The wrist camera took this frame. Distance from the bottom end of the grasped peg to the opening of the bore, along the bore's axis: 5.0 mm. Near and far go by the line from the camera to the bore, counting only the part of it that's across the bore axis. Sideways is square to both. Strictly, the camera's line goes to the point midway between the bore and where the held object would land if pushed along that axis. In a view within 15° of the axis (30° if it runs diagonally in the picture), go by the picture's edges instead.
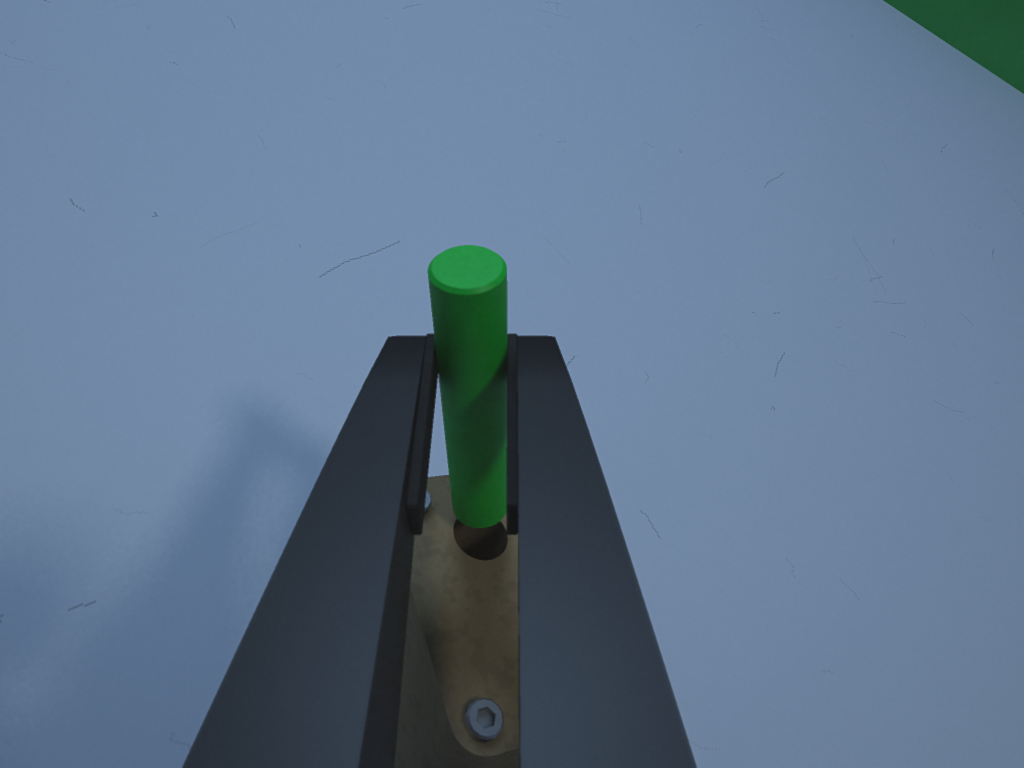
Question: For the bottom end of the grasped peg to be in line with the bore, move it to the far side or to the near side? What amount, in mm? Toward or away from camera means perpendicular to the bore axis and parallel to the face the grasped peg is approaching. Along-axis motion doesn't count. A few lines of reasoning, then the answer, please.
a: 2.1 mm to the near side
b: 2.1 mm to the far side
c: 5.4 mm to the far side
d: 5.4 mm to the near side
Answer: Bottom at (480, 505), bore at (480, 534)
Gap along the axis ≈ 5.0 mm
Pushed straight in, it lands at (472, 518)
Its miss has a component of 8.7 px to the far side
Scale that way ≈ 4.13 px/mm
Offset = 8.7 / 4.13 = 2.1 mm
Answer: a
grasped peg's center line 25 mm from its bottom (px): (475, 422)
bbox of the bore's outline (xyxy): [453, 509, 507, 560]
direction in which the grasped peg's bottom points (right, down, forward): [0.00, 0.69, 0.72]
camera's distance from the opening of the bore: 14.7 cm
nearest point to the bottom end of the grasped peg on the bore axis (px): (489, 521)
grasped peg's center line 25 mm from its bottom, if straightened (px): (526, 429)
